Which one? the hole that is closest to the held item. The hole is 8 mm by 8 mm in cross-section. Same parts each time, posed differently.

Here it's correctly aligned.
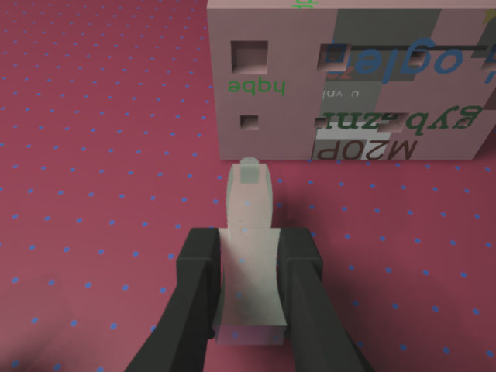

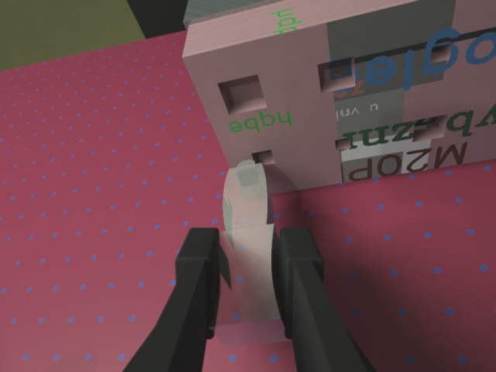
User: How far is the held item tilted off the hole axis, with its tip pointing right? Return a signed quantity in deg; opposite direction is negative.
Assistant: -1

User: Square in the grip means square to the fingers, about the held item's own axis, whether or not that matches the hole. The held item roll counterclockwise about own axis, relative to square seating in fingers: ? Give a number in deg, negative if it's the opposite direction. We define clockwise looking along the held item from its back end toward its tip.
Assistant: 14

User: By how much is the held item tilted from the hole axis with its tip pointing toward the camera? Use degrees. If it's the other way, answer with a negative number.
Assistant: -2

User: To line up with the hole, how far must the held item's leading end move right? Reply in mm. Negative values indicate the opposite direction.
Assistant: 6.1
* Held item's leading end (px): [248, 163]
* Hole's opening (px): [263, 158]
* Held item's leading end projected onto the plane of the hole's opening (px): [248, 160]
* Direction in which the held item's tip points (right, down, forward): [-0.02, -0.74, 0.68]
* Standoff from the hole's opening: 1.3 mm

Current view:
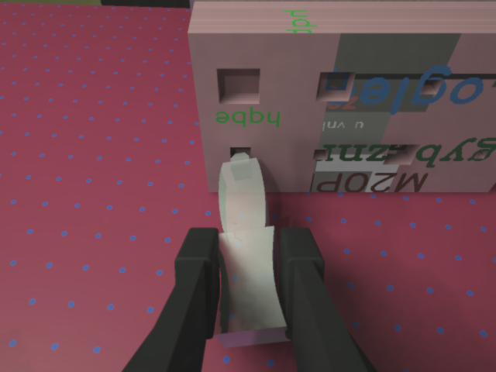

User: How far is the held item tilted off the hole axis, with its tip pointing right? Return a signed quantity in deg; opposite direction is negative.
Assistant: -4

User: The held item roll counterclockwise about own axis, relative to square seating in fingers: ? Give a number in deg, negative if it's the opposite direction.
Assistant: 9

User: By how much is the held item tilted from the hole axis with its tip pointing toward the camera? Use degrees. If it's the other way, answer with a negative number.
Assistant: 4

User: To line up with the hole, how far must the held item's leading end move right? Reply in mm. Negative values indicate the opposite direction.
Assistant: -0.1
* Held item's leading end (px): [240, 155]
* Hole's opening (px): [240, 154]
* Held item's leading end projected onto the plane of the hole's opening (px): [240, 155]
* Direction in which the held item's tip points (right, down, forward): [-0.07, -0.80, 0.59]
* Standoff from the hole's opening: 0.4 mm

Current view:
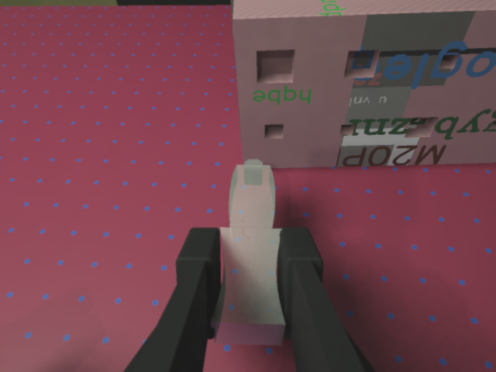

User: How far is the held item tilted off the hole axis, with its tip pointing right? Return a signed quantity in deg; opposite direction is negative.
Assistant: 2

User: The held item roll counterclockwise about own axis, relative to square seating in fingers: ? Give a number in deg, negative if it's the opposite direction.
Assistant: 0

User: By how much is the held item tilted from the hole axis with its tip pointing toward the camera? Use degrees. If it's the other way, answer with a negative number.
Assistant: -1

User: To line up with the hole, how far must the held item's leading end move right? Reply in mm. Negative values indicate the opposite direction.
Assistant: 8.9
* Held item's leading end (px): [253, 162]
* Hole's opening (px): [274, 131]
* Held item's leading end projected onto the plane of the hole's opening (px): [253, 131]
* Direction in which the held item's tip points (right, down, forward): [0.03, -0.74, 0.67]
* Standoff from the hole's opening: 18.1 mm

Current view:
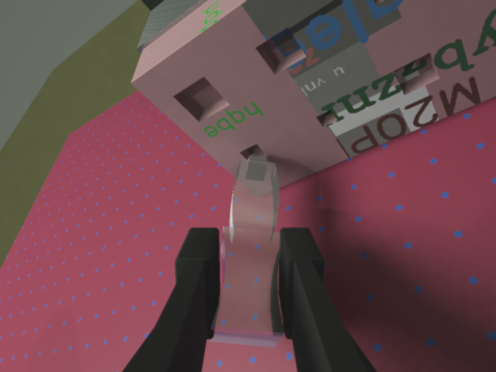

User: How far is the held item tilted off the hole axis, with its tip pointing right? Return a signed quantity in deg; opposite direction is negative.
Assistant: 4

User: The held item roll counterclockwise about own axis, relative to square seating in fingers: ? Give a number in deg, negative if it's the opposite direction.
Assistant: -7

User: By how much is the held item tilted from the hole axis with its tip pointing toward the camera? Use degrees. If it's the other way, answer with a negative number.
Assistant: 3

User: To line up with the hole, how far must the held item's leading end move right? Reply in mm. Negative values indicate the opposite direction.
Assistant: -1.3
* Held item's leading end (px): [257, 156]
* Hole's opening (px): [253, 154]
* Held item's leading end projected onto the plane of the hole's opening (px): [257, 155]
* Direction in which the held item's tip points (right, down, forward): [0.06, -0.80, 0.60]
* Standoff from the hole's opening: 0.8 mm

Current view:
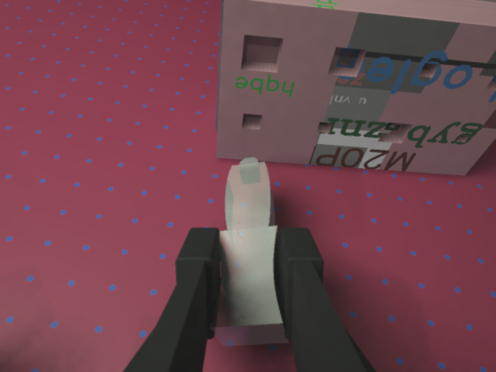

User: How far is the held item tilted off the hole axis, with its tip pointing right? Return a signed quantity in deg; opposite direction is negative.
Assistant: 0

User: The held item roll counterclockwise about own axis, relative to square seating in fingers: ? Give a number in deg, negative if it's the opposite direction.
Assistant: 10

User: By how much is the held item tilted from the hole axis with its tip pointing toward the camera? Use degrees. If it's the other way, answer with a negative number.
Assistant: 0

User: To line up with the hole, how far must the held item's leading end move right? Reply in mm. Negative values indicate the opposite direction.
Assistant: 0.7
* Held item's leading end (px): [250, 160]
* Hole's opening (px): [252, 121]
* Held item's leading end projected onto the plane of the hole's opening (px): [250, 128]
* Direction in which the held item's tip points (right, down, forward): [0.00, -0.76, 0.65]
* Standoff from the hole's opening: 18.9 mm
